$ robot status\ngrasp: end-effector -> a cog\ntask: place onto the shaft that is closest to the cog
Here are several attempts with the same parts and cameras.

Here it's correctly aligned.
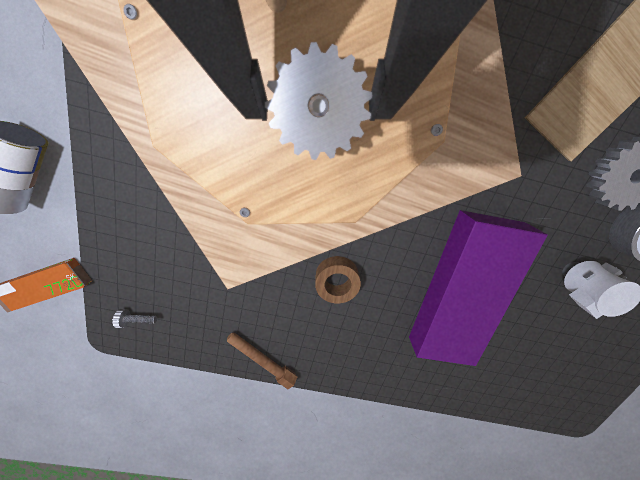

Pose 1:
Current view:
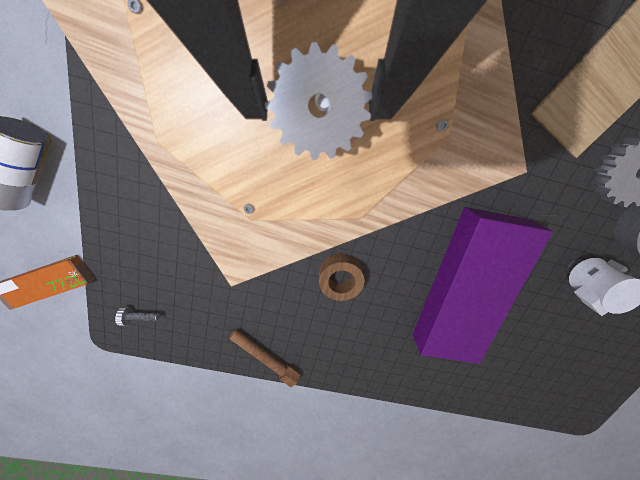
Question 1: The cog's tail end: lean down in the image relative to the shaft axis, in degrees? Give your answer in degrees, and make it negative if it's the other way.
2
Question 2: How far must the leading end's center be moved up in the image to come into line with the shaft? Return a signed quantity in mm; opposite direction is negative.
2.2
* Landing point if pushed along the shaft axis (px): [318, 105]
